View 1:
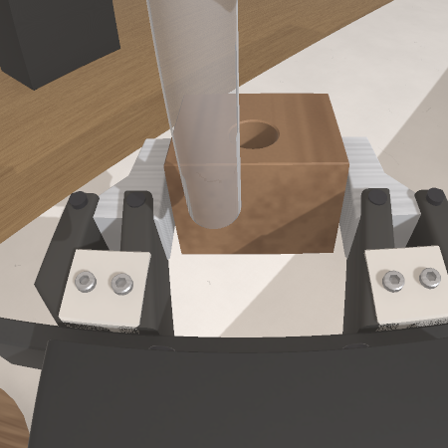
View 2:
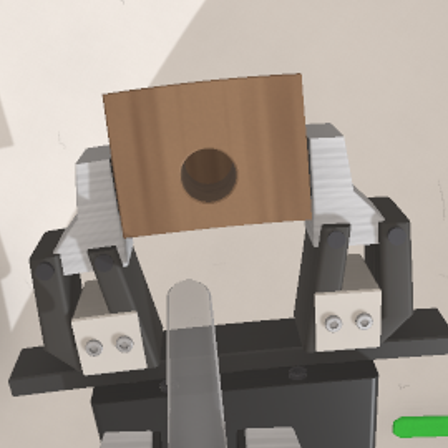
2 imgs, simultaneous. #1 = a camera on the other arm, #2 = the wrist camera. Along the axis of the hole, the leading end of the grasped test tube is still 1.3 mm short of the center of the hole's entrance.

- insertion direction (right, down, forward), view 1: [0.00, 0.78, 0.62]
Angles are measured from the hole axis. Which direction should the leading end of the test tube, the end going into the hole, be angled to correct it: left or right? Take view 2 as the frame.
right
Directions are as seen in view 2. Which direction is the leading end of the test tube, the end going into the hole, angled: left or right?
left
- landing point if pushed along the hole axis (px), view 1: [215, 212]
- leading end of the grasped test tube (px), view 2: [188, 296]
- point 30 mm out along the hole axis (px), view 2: [208, 197]
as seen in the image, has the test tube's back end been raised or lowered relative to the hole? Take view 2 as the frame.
it's been lowered.
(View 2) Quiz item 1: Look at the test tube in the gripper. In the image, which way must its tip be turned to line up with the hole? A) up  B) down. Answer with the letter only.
B
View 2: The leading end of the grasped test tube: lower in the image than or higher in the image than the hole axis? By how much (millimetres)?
28.5 mm lower
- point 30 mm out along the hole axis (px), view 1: [251, 19]
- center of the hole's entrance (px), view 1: [253, 133]
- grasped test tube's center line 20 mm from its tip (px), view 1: [206, 142]
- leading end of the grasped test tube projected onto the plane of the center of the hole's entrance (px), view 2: [188, 295]
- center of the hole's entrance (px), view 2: [208, 175]
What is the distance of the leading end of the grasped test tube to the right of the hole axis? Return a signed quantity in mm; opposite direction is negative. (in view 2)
-4.7
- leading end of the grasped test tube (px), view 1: [214, 208]
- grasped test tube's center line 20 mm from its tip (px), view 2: [191, 346]
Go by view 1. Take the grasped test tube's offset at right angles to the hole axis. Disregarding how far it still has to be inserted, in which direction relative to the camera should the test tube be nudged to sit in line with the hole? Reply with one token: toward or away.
away
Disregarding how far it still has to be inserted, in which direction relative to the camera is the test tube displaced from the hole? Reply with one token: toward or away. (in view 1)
toward
